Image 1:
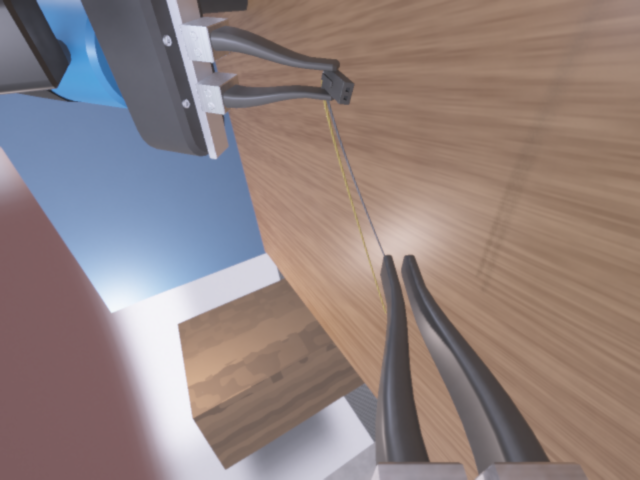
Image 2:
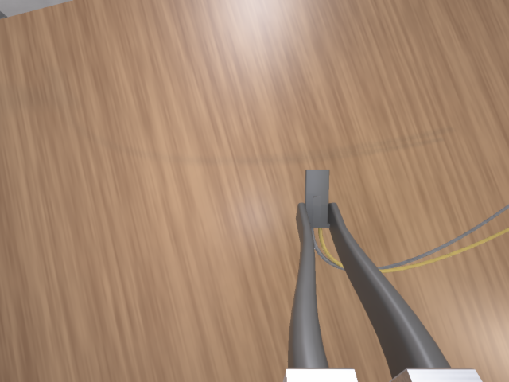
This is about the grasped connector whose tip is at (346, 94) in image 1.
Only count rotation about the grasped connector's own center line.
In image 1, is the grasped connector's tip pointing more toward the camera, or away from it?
toward
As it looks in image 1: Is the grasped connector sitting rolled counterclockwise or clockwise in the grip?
clockwise
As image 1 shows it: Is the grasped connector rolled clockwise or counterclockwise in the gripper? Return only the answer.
clockwise
